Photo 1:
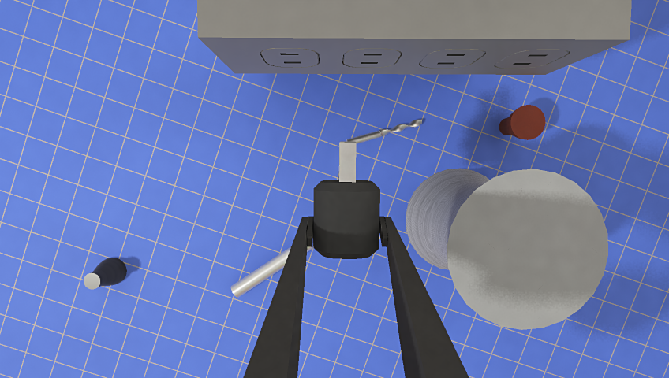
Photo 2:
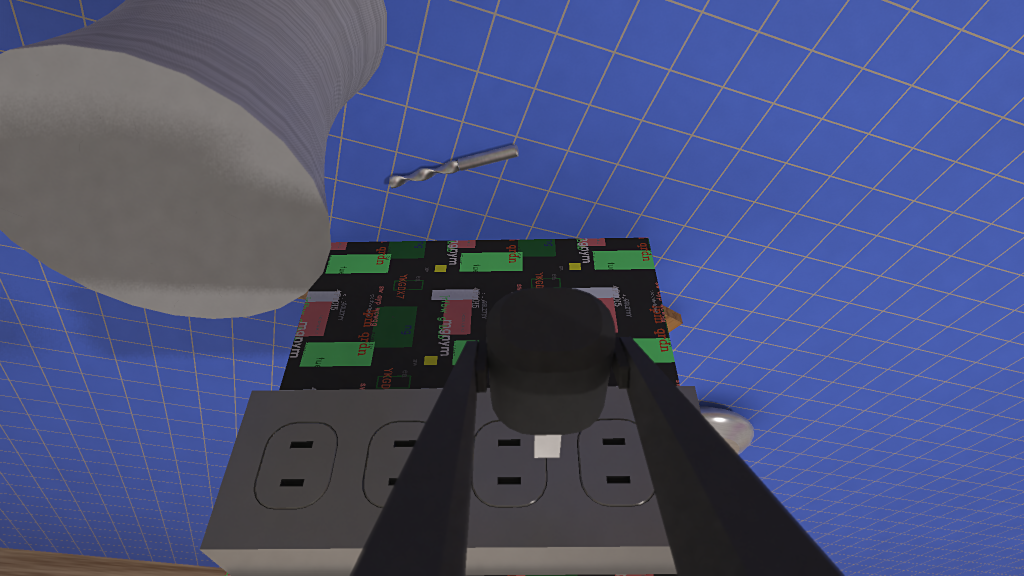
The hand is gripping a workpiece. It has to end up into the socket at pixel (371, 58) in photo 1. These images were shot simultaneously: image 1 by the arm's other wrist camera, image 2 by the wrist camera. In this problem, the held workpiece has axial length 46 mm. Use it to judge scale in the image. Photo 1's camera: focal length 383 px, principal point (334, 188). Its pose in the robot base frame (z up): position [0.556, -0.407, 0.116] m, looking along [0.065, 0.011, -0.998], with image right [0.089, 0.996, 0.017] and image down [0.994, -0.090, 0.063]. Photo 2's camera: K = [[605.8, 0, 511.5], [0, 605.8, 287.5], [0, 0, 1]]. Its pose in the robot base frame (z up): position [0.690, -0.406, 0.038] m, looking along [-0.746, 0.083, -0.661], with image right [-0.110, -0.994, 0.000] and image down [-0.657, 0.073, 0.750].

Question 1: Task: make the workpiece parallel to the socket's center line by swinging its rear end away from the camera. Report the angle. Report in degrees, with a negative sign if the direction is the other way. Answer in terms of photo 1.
-2.3
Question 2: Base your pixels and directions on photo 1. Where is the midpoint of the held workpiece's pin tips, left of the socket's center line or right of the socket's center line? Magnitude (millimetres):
Left, 9.5 mm
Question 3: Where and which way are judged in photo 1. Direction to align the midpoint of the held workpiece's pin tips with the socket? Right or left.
Right
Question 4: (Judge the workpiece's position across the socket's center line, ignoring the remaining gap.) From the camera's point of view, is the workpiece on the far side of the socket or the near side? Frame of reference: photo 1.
The near side
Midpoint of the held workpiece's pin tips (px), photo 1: (347, 141)
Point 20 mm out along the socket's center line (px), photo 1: (370, 107)
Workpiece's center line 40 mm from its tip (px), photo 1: (346, 239)
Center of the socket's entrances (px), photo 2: (509, 461)
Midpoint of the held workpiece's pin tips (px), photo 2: (545, 433)
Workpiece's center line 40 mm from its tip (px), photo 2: (550, 335)
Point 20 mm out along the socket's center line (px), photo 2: (507, 430)
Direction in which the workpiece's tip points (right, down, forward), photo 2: [0.01, 0.69, 0.72]
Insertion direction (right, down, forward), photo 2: [0.02, 0.66, 0.75]
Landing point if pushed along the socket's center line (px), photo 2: (542, 488)
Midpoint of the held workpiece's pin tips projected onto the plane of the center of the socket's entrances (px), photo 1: (347, 52)
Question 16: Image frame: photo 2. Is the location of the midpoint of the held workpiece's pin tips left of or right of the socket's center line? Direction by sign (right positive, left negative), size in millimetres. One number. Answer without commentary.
10.4
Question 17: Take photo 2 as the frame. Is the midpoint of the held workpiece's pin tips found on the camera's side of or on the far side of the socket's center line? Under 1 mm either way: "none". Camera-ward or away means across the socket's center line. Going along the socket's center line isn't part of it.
Camera's side
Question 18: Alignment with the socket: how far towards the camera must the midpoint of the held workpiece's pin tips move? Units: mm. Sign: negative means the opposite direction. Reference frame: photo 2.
-8.9
